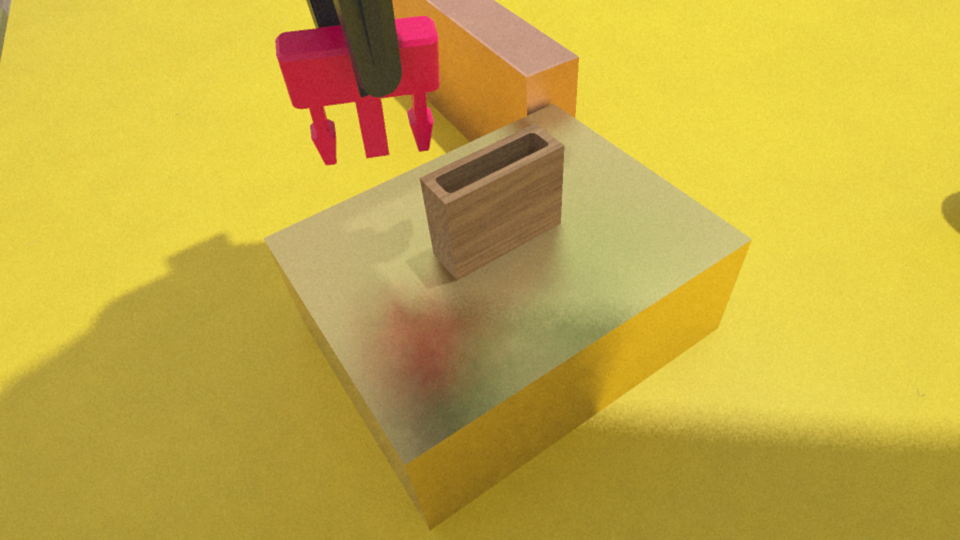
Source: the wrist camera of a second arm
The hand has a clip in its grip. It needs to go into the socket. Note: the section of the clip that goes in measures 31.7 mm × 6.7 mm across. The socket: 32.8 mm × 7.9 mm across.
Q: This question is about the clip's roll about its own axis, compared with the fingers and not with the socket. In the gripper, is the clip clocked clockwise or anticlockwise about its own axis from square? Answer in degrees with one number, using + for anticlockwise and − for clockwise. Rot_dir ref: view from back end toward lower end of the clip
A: -22
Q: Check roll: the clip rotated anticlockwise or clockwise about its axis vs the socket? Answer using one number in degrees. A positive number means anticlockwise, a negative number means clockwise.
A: -22
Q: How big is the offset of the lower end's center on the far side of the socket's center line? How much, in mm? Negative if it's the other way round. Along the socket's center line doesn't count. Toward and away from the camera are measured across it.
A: 10.8
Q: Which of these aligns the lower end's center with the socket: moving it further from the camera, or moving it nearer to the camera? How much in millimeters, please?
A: 10.8 mm nearer
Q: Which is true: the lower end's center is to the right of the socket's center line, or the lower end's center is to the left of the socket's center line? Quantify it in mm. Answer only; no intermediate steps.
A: 30.6 mm left
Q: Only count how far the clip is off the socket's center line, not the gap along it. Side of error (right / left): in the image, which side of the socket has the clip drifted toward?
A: Left
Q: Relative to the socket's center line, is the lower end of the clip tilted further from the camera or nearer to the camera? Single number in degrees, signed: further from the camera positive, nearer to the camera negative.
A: 12
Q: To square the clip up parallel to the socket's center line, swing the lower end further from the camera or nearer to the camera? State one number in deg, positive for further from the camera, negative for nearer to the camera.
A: -12
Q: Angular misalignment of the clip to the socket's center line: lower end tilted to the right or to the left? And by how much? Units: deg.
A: 4 degrees left
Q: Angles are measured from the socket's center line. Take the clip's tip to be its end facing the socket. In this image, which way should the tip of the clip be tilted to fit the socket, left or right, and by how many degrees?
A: Right, 4 degrees
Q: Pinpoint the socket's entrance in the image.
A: (493, 161)
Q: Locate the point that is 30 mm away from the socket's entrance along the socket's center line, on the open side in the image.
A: (486, 57)
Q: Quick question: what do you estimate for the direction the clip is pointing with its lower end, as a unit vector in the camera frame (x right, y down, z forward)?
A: [-0.03, 0.51, 0.86]
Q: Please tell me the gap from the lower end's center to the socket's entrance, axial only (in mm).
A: 1.6
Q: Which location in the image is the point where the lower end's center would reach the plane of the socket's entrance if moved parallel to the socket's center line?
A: (377, 153)
